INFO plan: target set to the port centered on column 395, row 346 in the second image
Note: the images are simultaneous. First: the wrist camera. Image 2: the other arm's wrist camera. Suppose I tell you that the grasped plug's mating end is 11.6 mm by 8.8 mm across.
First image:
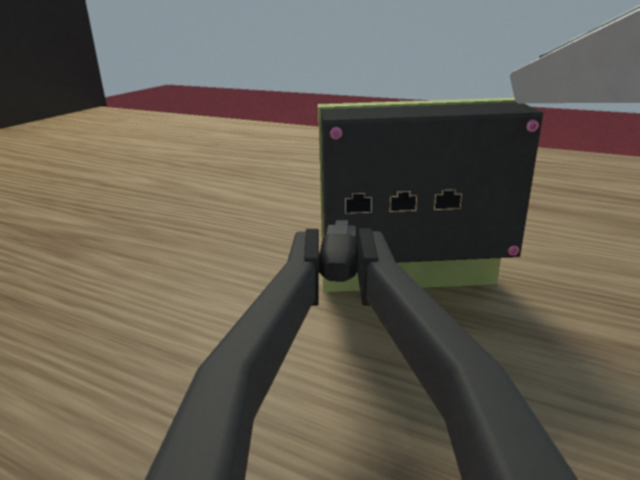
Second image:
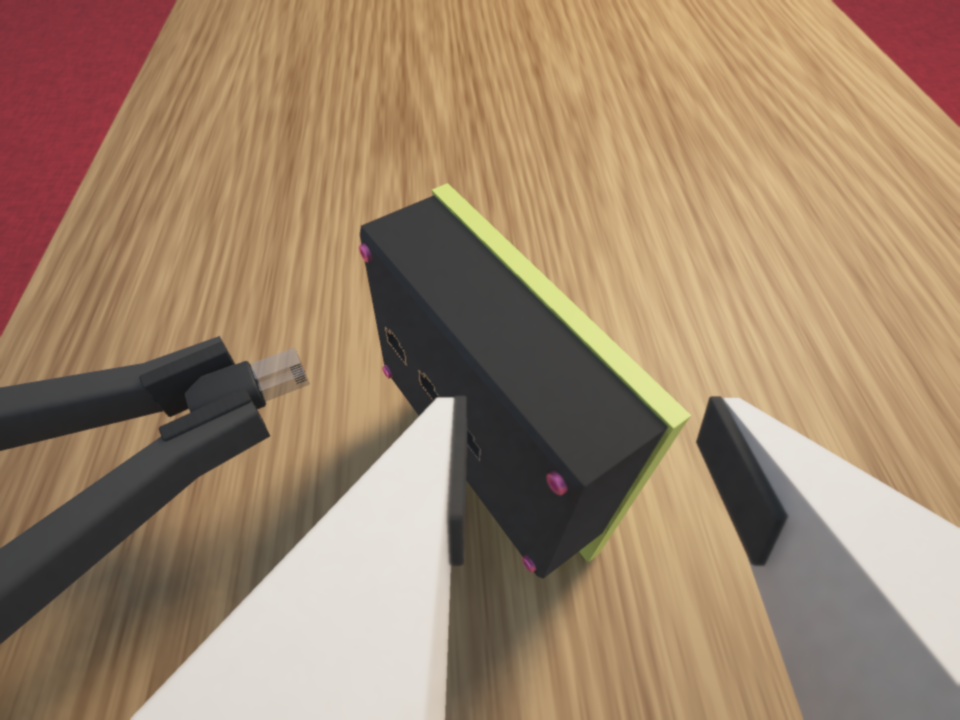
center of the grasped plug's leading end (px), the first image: (341, 232)
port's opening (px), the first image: (358, 205)
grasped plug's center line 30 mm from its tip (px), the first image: (337, 265)
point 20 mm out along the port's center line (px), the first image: (363, 221)
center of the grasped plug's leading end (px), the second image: (302, 365)
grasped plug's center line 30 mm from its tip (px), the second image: (210, 400)
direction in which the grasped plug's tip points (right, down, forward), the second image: [0.89, -0.36, 0.29]
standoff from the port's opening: 29.6 mm
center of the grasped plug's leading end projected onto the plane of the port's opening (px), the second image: (380, 327)
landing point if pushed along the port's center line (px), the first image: (336, 207)

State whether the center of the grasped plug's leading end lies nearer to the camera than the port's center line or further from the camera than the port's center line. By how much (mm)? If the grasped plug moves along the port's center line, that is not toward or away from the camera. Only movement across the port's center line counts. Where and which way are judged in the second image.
further, 6.5 mm

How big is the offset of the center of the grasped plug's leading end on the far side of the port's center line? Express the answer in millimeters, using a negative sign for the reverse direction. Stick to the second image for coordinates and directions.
6.5

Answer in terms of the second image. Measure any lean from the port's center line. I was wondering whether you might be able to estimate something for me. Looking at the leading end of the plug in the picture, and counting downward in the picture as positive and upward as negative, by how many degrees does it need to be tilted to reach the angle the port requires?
-6°

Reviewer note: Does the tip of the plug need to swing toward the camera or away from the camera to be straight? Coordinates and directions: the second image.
The tip needs to swing 5° away from the camera.

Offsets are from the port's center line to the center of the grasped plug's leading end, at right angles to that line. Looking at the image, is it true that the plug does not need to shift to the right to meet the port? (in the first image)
No

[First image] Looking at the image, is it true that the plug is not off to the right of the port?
Yes
